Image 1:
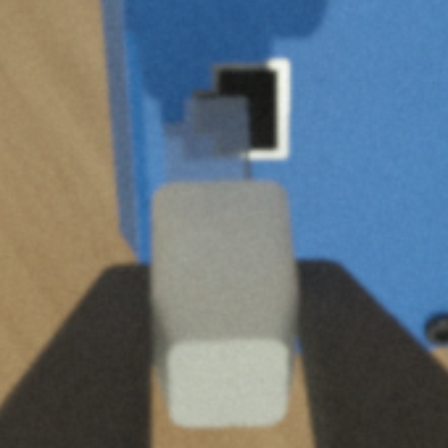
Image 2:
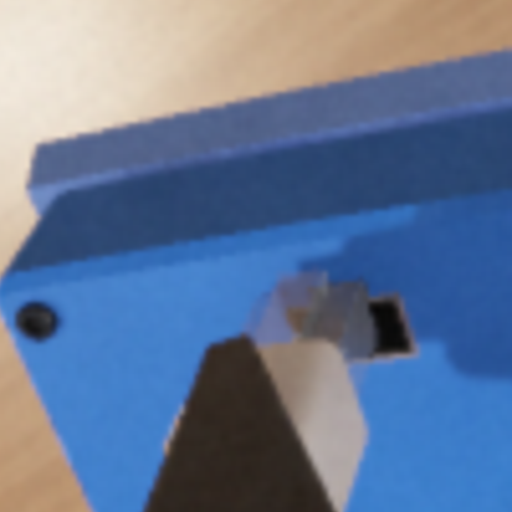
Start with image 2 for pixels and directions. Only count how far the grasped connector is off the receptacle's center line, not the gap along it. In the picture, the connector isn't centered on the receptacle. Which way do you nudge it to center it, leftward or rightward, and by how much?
Rightward, 4.0 mm
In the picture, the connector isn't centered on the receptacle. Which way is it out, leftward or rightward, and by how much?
Leftward, 4.0 mm
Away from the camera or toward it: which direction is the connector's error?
Toward the camera.
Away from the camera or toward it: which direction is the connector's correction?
Away from the camera.
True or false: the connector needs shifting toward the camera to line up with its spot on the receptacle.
False
